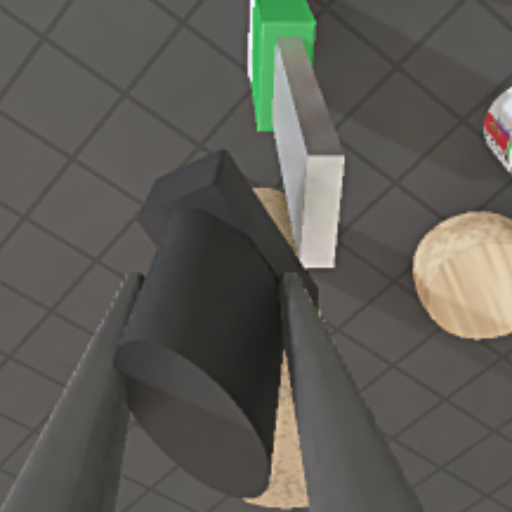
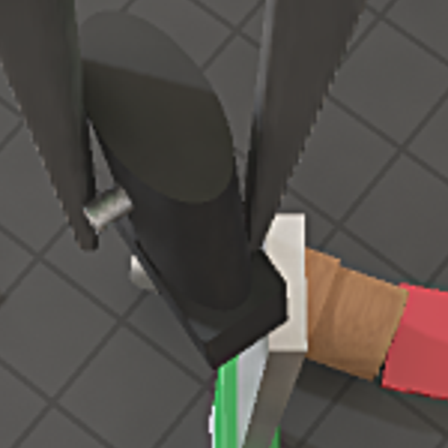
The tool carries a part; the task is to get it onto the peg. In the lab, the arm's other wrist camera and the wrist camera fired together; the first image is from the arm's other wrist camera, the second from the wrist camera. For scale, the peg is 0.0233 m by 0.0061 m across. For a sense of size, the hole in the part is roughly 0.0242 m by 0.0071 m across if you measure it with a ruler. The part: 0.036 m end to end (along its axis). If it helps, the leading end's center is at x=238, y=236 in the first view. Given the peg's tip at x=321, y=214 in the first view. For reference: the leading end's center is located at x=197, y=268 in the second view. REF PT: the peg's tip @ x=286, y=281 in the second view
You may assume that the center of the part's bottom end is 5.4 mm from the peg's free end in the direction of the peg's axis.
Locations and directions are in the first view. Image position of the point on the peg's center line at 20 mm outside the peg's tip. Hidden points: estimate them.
x=341, y=292
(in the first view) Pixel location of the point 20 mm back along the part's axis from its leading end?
x=217, y=322
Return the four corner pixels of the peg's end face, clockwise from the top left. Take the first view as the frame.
x=307, y=155, x=344, y=155, x=333, y=267, x=299, y=267
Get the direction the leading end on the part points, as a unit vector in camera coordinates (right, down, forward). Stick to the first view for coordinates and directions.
[0.18, -0.44, 0.88]
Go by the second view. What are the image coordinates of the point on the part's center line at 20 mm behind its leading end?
x=176, y=191
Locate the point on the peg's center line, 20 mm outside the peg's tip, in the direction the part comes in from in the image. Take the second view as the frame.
x=306, y=207
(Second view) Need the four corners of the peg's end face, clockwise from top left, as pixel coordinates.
x=266, y=214, x=303, y=214, x=307, y=350, x=268, y=350
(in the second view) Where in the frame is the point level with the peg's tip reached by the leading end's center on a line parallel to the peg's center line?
x=196, y=285
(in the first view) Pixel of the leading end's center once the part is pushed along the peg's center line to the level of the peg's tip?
x=237, y=217
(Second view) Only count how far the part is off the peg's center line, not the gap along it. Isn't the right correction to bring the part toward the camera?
No
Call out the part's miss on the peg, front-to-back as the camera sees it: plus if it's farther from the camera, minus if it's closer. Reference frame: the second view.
-3.1 mm
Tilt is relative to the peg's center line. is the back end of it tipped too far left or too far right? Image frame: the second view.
left
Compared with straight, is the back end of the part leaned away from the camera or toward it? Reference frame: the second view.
Toward the camera
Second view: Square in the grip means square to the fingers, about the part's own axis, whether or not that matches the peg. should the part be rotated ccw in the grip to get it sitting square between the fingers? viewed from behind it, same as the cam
no
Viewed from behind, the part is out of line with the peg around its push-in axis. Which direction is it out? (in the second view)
Counterclockwise
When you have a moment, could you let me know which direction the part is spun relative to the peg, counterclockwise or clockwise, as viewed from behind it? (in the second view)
Counterclockwise
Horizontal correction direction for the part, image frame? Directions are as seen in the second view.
right
